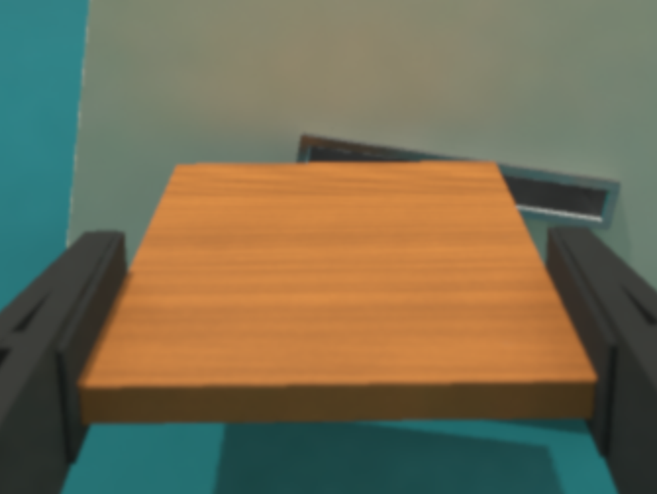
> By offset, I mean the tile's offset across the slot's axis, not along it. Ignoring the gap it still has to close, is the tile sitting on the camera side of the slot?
Yes
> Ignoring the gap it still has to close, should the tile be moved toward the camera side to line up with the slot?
No
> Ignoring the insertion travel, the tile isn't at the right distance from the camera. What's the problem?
It's too close to the camera.
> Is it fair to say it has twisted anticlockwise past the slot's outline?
Yes
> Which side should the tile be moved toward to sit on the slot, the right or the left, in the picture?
right
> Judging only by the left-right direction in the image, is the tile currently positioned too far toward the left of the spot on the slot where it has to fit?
Yes
